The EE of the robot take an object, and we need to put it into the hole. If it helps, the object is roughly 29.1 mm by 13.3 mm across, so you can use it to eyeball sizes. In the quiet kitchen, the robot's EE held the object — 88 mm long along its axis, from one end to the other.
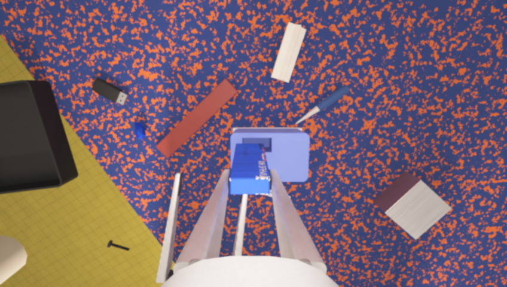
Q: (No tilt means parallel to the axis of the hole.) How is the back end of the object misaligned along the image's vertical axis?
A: Tilted down
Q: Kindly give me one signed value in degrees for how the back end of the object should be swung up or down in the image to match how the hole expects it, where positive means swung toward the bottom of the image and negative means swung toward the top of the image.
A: -7°
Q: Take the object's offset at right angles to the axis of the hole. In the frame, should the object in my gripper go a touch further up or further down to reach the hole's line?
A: up
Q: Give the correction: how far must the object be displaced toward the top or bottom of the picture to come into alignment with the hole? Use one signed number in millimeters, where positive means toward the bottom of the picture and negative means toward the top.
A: -4.3 mm
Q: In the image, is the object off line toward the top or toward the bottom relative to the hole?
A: Toward the bottom
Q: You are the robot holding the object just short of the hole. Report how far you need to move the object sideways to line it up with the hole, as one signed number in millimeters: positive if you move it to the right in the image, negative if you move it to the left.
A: +7.7 mm
